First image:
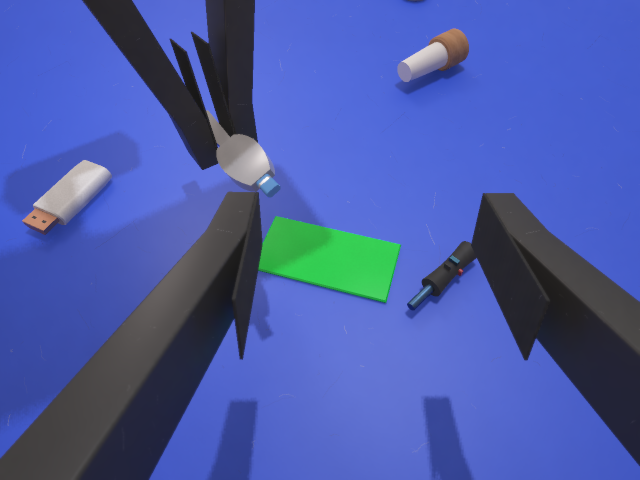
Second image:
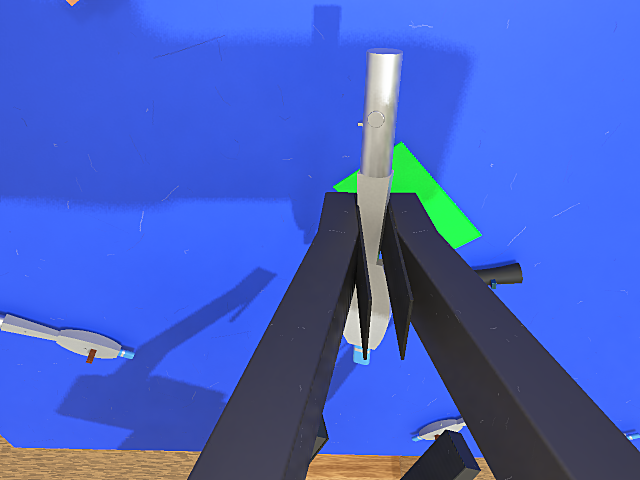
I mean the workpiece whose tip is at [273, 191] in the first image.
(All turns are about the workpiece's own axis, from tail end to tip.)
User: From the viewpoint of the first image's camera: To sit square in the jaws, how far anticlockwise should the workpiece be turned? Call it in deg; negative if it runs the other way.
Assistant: -20
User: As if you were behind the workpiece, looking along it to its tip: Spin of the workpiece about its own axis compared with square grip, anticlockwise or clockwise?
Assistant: Clockwise
